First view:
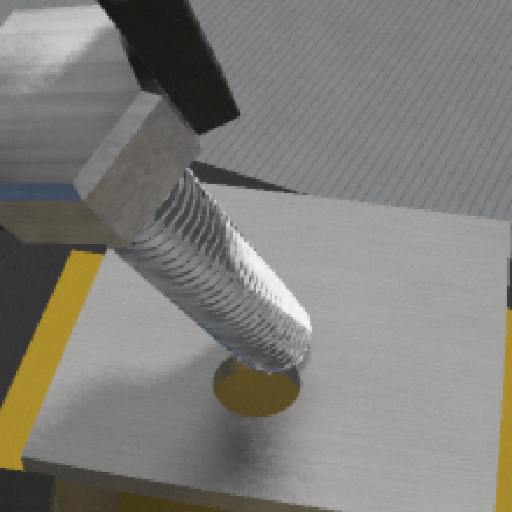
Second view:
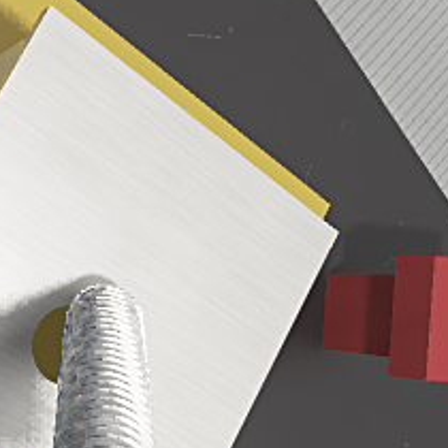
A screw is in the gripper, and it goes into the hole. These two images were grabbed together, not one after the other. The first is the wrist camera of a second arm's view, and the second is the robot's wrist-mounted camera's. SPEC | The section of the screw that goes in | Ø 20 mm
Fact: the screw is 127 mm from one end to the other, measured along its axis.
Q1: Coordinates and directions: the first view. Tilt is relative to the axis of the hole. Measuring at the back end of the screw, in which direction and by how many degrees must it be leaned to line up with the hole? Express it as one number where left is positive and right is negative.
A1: -15°

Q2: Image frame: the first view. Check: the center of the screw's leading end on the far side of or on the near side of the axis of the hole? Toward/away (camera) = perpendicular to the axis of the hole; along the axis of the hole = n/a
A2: far side

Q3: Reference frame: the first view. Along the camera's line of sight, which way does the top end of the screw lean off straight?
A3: Toward the camera

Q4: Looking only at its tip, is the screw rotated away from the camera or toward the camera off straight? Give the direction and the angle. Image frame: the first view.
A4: Away from the camera, 27°

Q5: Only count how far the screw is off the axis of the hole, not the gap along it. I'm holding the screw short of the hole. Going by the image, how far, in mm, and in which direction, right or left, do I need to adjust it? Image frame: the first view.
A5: 4 mm, left

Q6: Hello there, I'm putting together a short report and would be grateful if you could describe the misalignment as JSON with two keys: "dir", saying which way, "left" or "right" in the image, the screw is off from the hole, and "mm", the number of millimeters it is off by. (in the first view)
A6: {"dir": "right", "mm": 4}
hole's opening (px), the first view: (256, 382)
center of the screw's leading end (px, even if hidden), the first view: (272, 335)
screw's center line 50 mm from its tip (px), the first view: (208, 269)
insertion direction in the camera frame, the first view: [0.03, 0.75, 0.66]
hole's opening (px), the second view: (69, 345)
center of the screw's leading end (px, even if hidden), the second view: (104, 318)
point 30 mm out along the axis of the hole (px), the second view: (121, 355)
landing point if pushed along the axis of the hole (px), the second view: (92, 317)
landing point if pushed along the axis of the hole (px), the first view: (272, 354)
